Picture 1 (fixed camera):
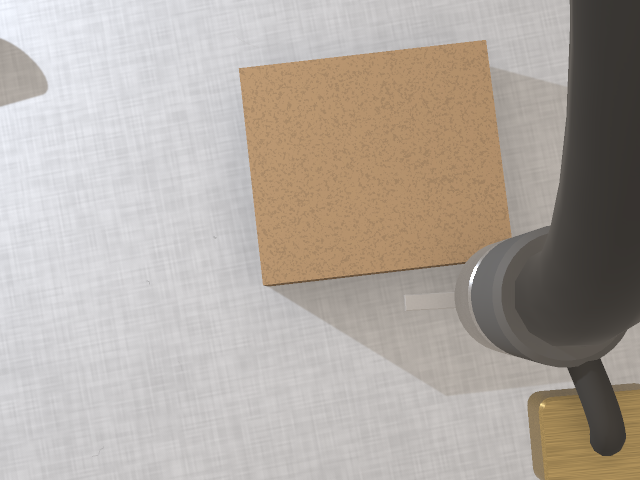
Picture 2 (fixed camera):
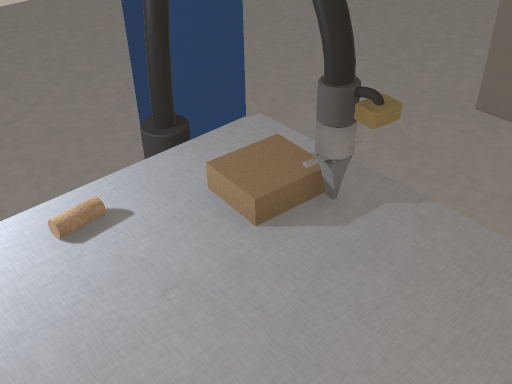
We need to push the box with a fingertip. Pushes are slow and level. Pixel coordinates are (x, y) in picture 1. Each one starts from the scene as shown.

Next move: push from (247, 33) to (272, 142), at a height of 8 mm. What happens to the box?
It slides, and turns counterclockwise by about 20° (seen from above).

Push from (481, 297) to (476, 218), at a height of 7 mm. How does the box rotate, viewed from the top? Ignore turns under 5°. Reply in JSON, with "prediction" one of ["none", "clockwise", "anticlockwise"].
{"prediction": "anticlockwise"}

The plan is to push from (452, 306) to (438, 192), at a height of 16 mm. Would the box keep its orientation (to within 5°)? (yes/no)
no

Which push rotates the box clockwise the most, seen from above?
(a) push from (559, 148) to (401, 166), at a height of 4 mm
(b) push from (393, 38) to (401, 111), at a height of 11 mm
(b)

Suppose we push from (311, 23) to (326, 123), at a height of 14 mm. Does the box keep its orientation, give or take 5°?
No

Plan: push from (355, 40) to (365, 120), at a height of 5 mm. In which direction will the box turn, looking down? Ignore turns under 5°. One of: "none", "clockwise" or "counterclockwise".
none
